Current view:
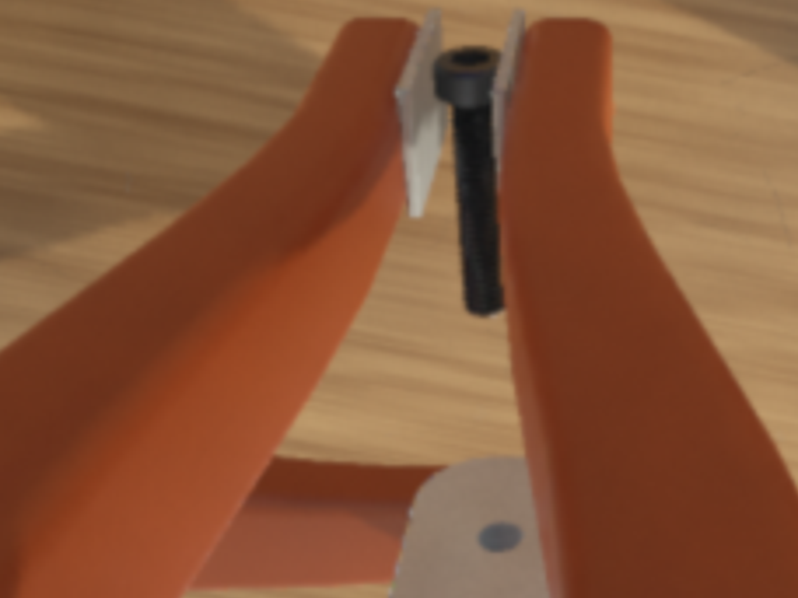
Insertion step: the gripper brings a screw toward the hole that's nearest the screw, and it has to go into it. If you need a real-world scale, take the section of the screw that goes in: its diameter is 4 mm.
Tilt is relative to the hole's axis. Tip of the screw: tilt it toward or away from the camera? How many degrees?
Toward, 4.0°
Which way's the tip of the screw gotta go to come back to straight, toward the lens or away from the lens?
Toward
